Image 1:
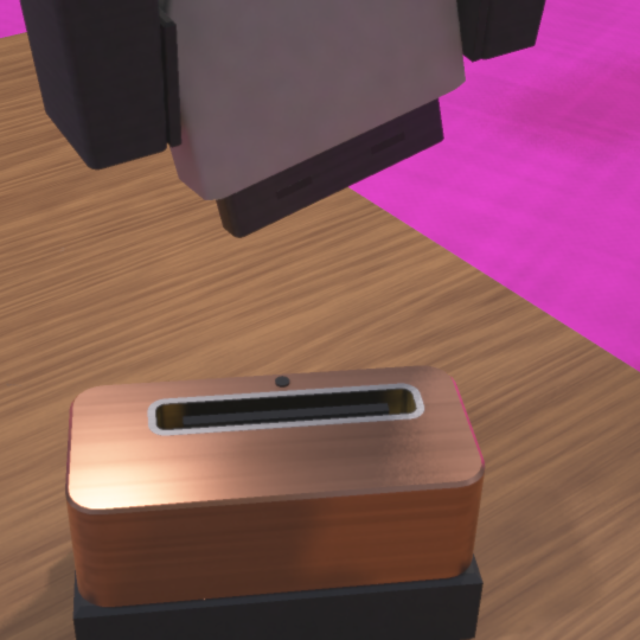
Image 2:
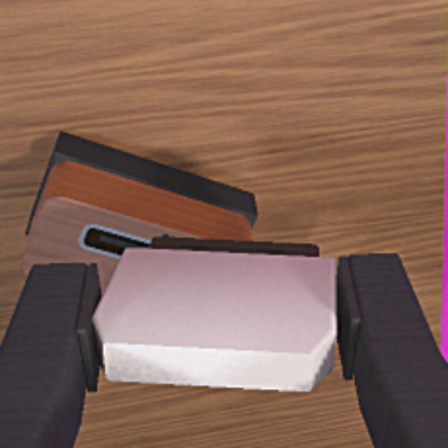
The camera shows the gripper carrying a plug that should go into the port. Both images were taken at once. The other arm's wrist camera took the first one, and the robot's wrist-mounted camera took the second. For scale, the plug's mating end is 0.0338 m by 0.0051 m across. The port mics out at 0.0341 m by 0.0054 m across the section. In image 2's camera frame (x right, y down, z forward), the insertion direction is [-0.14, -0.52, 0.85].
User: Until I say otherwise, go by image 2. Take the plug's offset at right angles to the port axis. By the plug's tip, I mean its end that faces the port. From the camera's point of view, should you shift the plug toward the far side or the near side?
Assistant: The far side

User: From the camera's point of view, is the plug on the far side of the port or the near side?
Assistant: The near side

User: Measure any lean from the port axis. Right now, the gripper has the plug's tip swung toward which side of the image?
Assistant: Right

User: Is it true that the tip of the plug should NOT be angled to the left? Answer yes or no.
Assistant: no

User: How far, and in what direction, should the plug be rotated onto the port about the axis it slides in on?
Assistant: 23.5 degrees clockwise

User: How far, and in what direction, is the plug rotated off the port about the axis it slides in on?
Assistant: 23.5 degrees counterclockwise

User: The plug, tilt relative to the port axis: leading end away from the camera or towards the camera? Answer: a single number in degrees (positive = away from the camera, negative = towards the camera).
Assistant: 4.8

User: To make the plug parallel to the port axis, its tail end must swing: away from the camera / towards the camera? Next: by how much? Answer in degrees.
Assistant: 4.8 deg away

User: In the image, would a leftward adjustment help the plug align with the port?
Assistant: Yes

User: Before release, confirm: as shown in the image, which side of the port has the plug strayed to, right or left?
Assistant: Right
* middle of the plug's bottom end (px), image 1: [336, 182]
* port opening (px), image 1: [286, 408]
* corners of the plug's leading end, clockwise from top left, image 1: [220, 226], [426, 128], [448, 140], [237, 241]
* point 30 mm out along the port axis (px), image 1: [289, 209]
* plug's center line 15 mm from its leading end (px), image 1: [316, 82]
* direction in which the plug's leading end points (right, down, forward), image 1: [0.18, 0.78, 0.59]
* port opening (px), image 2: [157, 255]
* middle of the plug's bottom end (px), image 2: [235, 250]
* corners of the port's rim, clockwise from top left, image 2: [88, 226], [229, 266], [220, 283], [81, 244]
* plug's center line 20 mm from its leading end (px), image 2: [221, 308]
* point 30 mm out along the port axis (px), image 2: [155, 345]
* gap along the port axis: 21.5 mm
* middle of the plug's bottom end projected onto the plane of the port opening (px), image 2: [228, 194]
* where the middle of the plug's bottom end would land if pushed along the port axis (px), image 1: [331, 311]

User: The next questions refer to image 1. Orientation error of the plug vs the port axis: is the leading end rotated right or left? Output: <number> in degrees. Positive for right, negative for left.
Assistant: 11.9

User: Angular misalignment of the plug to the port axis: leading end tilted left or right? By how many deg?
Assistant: 11.9 deg right
